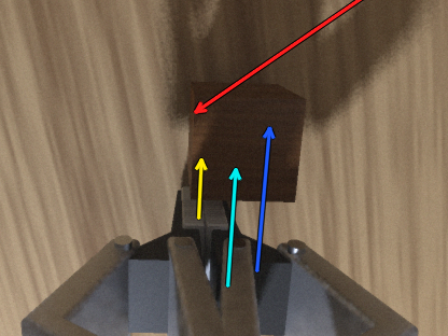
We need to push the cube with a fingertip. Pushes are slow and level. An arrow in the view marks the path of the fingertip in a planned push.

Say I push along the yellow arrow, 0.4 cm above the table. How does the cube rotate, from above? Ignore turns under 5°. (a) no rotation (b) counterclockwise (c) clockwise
c
